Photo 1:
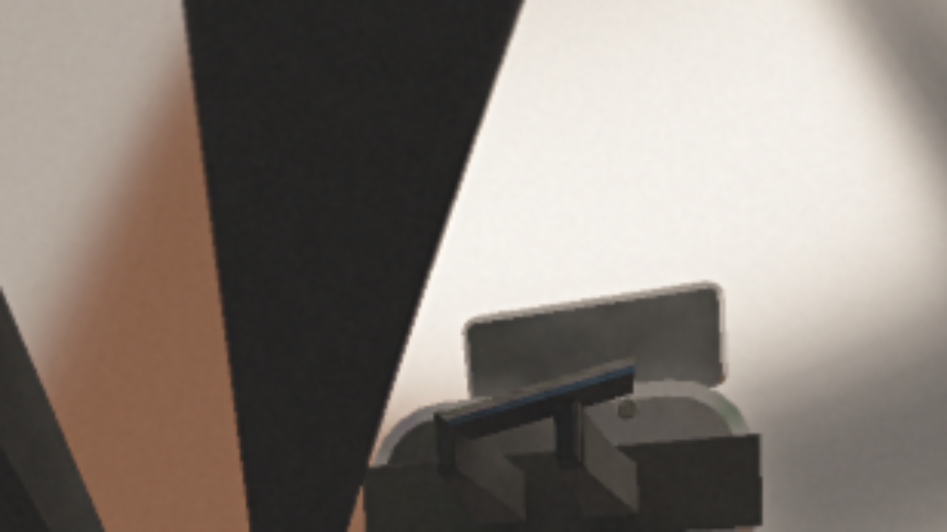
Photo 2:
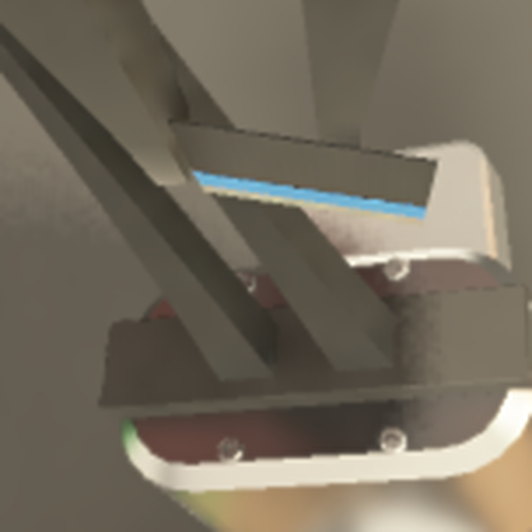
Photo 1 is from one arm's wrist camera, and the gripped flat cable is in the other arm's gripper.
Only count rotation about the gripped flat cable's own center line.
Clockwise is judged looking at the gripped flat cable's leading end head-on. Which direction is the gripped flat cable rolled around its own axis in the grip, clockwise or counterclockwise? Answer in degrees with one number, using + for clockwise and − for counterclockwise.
-11
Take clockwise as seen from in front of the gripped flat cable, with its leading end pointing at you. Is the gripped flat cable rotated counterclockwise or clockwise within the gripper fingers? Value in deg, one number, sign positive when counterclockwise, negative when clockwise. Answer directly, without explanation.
11
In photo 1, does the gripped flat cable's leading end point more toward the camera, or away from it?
toward
